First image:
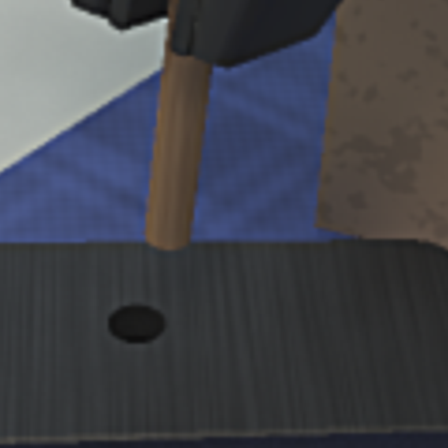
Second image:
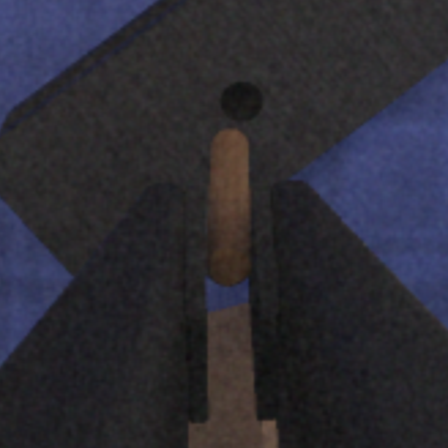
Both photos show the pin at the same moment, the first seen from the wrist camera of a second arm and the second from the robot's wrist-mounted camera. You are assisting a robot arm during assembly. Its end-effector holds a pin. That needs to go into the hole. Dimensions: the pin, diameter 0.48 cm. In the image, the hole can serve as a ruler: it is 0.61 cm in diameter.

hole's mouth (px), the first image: (136, 323)
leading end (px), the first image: (167, 239)
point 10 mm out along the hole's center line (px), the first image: (139, 251)
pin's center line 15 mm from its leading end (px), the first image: (181, 120)
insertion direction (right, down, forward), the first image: [-0.12, 0.80, 0.59]
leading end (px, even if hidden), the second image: (230, 143)
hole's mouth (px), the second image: (241, 101)
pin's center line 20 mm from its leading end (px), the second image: (228, 213)
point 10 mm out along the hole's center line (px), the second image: (244, 126)
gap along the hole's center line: 11 mm
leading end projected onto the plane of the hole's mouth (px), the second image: (227, 115)
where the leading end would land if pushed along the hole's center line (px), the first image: (163, 320)
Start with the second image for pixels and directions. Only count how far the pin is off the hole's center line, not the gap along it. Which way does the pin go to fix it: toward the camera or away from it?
Toward the camera, 2 mm.
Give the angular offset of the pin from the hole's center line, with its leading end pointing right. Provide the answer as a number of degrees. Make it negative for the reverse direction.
2.3
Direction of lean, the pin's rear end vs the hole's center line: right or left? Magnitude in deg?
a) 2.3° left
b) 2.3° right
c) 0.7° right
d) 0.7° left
a
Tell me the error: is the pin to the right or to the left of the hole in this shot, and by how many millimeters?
To the left, 2 millimeters
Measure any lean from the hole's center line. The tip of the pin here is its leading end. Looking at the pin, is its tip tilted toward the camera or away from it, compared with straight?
toward
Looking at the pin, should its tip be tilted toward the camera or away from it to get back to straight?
away
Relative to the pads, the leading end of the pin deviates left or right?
right
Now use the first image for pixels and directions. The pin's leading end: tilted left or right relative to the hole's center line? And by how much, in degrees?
3.3° left
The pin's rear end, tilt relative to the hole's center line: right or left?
right
